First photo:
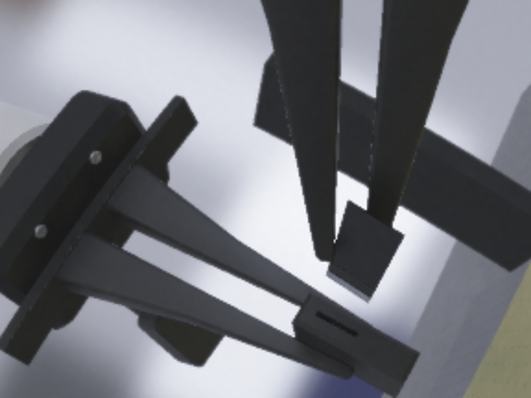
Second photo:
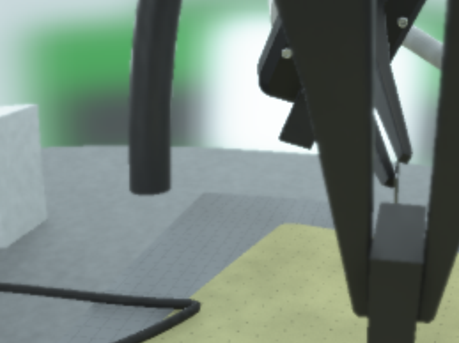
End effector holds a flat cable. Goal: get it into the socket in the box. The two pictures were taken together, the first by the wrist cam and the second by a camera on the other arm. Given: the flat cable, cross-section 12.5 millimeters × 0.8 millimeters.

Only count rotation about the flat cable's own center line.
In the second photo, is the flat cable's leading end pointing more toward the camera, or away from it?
toward

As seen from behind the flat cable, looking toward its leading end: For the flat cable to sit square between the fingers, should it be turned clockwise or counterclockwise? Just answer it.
counterclockwise
